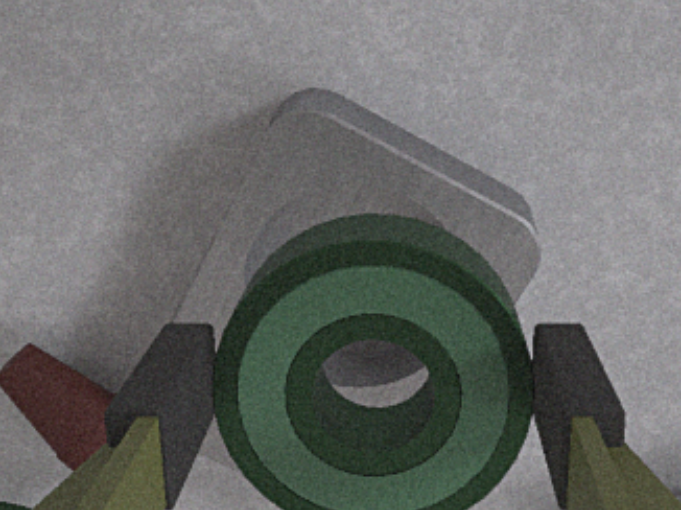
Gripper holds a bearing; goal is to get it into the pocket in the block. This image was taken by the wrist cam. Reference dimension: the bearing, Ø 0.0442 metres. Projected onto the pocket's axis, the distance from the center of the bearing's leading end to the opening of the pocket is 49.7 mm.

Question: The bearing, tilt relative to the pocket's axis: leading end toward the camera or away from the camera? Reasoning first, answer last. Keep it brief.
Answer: Leading end at (376, 356)
10 mm back along its center line: (374, 382)
If it were straight, that would be at (374, 390)
The difference has a component of 7.7 px toward the camera
At about 6.09 px/mm, that's 7.7 / 6.09 = 1.3 mm
Its back end leans asin(1.3 / 10) = 7° that way, so its leading end points away from the camera
So: away

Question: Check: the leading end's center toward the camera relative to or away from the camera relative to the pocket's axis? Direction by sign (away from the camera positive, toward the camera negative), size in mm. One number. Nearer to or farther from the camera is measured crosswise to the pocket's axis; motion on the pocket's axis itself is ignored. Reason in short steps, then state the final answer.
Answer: Leading end at (376, 356), pocket at (355, 290)
Gap along the axis ≈ 49.7 mm
Pushed straight in, it lands at (386, 233)
Its miss has a component of 60.6 px toward the camera
Scale that way ≈ 4.62 px/mm
Offset = 60.6 / 4.62 = 13.1 mm
So: -13.1
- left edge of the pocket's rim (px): (243, 278)
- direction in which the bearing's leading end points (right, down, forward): [0.00, -0.33, 0.94]
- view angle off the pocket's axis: 25 degrees
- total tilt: 7 degrees
